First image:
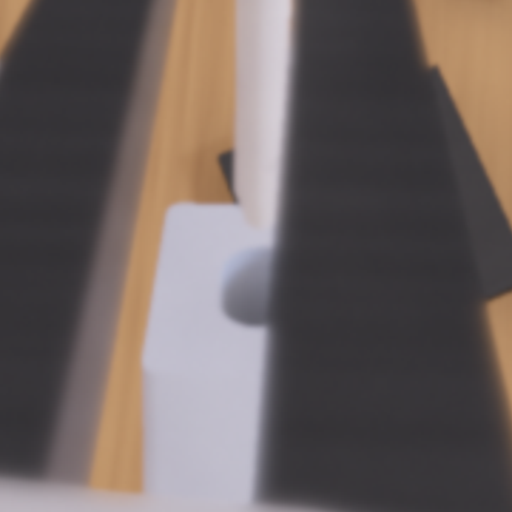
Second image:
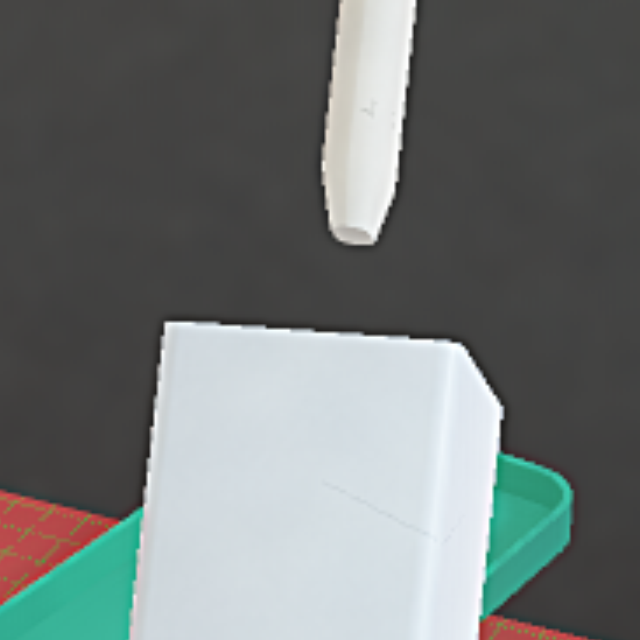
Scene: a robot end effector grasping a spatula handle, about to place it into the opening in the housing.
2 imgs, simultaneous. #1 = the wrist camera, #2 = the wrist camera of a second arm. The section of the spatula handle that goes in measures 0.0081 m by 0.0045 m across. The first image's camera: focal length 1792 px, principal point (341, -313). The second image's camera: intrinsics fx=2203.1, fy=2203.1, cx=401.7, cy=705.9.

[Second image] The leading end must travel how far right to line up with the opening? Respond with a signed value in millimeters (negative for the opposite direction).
0.4

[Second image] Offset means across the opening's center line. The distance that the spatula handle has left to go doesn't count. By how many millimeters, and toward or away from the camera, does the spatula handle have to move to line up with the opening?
0.9 mm away from the camera.

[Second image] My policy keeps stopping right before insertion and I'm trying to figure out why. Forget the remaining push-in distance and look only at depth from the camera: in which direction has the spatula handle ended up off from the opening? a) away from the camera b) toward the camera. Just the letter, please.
b

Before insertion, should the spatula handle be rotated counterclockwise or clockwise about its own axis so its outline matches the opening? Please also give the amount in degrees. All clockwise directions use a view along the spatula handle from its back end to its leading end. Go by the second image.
0°
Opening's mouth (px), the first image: (261, 285)
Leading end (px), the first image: (260, 211)
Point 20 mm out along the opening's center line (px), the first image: (264, 107)
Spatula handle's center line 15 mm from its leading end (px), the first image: (262, 73)
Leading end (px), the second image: (352, 235)
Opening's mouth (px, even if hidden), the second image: (343, 369)
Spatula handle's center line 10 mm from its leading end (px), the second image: (368, 95)
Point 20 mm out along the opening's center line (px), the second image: (374, 89)
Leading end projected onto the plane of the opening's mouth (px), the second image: (338, 365)
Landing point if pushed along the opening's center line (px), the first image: (259, 292)

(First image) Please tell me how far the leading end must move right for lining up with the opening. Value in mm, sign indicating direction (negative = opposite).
0.2
